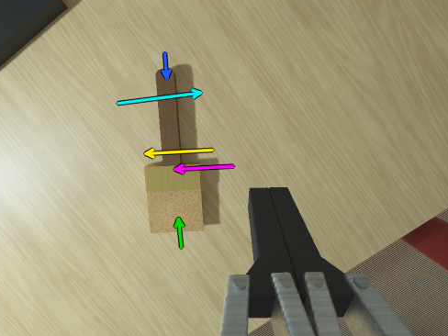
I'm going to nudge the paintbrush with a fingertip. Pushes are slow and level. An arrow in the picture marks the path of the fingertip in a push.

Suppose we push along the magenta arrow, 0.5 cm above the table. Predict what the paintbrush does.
It slides along with almost no turn.
